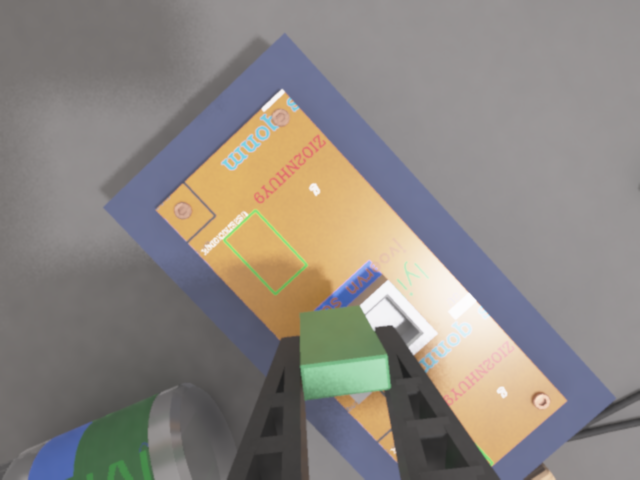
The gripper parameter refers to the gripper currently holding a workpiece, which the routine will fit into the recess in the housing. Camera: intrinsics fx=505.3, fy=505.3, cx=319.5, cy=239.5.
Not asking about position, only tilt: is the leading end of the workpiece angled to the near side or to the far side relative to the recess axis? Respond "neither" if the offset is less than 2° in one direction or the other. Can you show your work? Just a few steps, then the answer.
Leading end at (331, 320)
30 mm back along its center line: (341, 362)
If it were straight, that would be at (334, 359)
The difference has a component of 3.9 px to the far side
At about 5.29 px/mm, that's 3.9 / 5.29 = 0.7 mm
Its rear end leans asin(0.7 / 30) = 1° that way, so its leading end points to the near side
Answer: neither
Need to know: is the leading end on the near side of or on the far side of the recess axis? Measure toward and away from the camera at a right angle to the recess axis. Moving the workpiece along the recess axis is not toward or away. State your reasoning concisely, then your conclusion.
Leading end at (331, 320), recess at (373, 342)
Gap along the axis ≈ 6.1 mm
Pushed straight in, it lands at (330, 315)
Its miss has a component of 37.1 px to the near side
Scale that way ≈ 3.83 px/mm
Offset = 37.1 / 3.83 = 9.7 mm
Answer: Near side
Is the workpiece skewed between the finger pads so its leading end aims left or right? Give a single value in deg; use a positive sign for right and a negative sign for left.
-2
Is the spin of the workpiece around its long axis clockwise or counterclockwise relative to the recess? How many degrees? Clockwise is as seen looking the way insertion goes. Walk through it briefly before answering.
Across its leading end, its midline runs from (303, 324) to (359, 317)
Matched to the recess, that would run from (310, 339) to (352, 301)
So it's rolled about 36° clockwise
Answer: Clockwise, 36°
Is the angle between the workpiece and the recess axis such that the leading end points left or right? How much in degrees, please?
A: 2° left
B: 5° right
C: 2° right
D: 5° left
A
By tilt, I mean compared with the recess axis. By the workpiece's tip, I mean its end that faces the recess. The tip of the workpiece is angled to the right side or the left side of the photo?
It is angled to the left side.
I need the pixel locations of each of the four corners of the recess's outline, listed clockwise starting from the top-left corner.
(326, 352), (387, 297), (420, 332), (359, 387)
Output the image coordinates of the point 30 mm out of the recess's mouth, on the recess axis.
(389, 385)
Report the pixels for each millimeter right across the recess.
3.9
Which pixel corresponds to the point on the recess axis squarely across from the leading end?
(375, 349)
